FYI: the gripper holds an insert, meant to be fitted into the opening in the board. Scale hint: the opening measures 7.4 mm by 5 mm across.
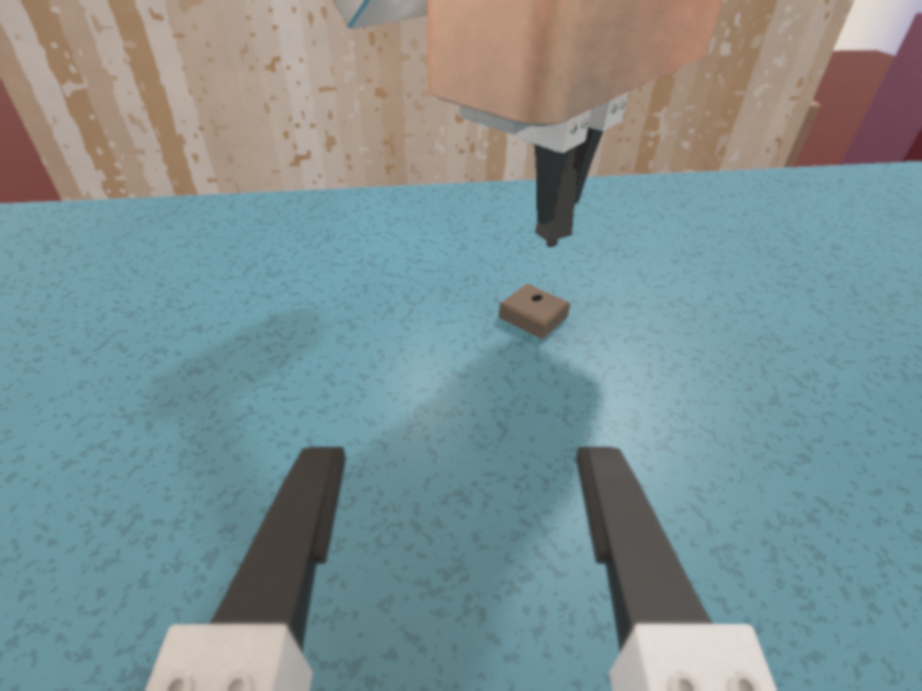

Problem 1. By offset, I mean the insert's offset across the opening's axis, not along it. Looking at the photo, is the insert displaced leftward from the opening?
No
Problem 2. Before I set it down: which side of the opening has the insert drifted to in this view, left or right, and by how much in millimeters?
Right, 3.4 millimeters
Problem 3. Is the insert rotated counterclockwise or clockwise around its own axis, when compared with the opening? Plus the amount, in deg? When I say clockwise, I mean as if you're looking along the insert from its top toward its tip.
Unclear from this view: somewhere between 35° clockwise and 10° counterclockwise. I'd look again from closer, or from another side.
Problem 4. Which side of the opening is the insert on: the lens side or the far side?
the far side
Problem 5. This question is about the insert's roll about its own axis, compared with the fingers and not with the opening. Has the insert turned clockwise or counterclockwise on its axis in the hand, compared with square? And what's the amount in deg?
Hard to tell from this view: probably between 45° clockwise and 0°. I'd look again from closer, or from another side.
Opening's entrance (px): (537, 297)
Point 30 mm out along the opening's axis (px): (544, 247)
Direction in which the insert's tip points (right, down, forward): [-0.02, 0.76, 0.65]
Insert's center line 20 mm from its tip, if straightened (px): (557, 207)
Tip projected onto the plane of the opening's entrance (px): (544, 292)
